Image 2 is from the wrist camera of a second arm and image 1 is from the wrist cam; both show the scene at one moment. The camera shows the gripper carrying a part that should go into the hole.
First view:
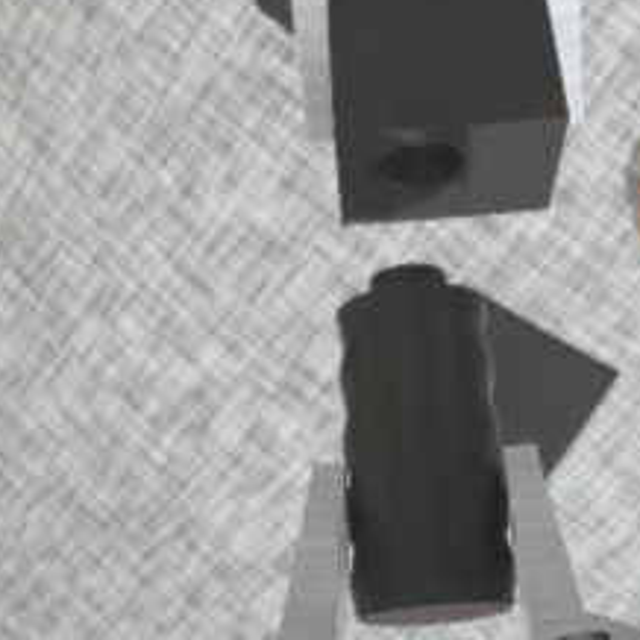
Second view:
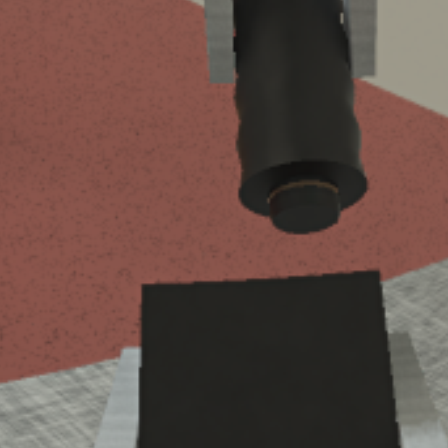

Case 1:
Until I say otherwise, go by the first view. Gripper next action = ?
Move the part 3.8 mm to the right and 3.6 mm nearer to the camera. Then push it straight in.
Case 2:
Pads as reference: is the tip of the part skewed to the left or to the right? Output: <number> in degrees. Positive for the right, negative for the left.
0
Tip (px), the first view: (407, 278)
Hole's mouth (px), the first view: (421, 167)
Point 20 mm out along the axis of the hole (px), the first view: (430, 271)
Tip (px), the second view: (306, 219)
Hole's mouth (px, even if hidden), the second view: (292, 305)
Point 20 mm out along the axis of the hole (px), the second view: (285, 209)
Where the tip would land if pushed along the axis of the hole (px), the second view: (313, 311)
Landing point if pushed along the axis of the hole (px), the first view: (400, 179)
